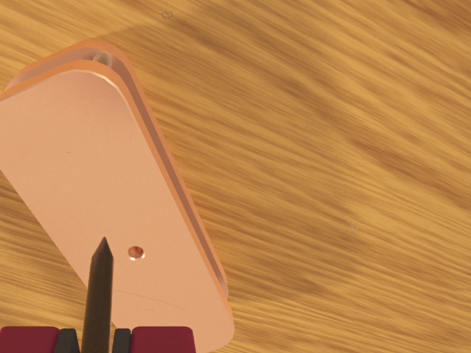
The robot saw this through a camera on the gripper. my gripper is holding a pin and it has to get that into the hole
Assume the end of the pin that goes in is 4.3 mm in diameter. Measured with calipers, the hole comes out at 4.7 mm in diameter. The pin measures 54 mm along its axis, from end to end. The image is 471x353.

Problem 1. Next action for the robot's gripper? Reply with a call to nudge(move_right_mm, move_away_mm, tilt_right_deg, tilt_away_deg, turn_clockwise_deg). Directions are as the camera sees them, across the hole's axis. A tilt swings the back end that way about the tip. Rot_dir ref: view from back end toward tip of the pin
nudge(7.5, 30.4, -3, -2, 0)
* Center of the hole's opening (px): [135, 253]
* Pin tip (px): [104, 237]
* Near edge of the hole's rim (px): [136, 247]
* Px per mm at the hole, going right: 3.4
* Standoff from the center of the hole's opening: 32.2 mm
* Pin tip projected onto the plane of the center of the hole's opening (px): [117, 158]
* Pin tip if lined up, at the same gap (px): [129, 342]
